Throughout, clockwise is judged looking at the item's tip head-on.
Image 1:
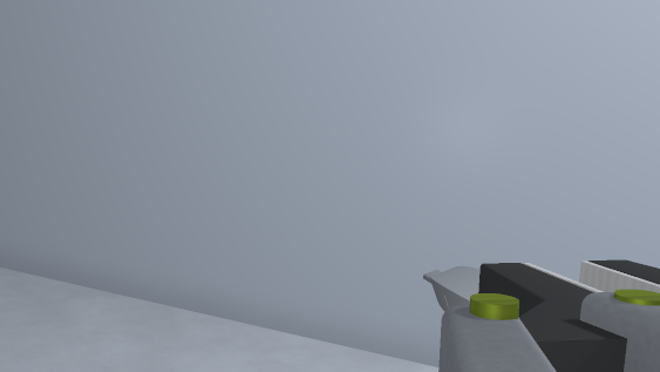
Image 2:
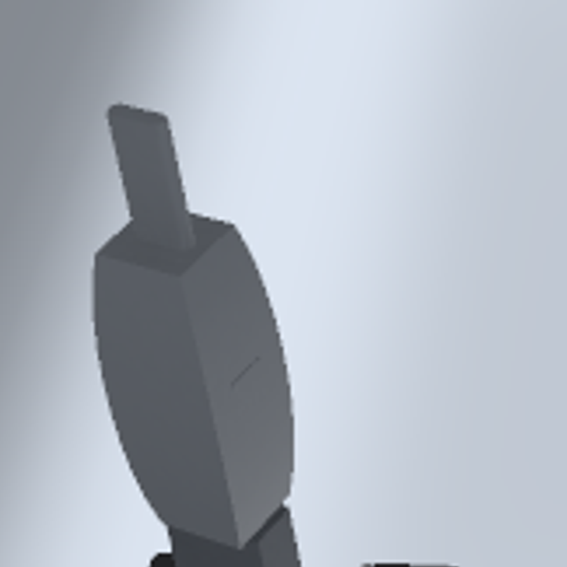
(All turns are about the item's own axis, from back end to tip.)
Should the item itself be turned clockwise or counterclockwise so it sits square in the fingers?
counterclockwise
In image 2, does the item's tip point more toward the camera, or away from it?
toward
